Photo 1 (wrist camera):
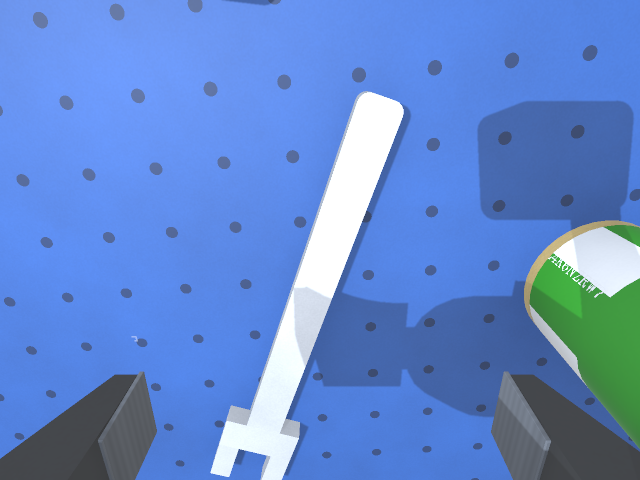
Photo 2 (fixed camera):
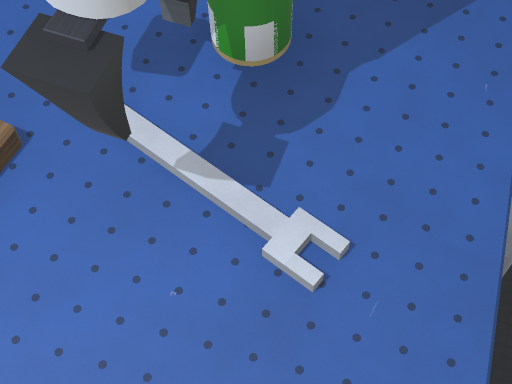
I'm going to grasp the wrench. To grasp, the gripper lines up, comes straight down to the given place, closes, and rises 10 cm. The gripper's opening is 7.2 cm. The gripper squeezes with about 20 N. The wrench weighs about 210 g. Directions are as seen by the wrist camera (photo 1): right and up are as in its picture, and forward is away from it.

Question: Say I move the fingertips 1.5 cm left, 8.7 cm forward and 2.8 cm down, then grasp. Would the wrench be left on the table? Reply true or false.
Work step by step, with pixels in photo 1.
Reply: Open fingertips: (201, 386) and (370, 386)
Their height above the table: 0.6 cm
Way in: clear.
The fingers overlap it by 0.3 cm from their tips.
Width at the pads: 2.0 cm
Once gripped, the pads press on it head-on.
Weight: about 210 g
Center of mass: (294, 339), 2.5 cm horizontally from the middle of where it's gripped
The pads can hold that.
Answer: false

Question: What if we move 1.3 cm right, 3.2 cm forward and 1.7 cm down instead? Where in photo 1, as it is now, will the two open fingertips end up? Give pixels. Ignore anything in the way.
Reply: (244, 416) and (493, 417)

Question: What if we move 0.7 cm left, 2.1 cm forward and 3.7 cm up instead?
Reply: (159, 228) and (434, 228)

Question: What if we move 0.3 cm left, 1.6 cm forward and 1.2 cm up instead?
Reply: (165, 329) and (454, 329)
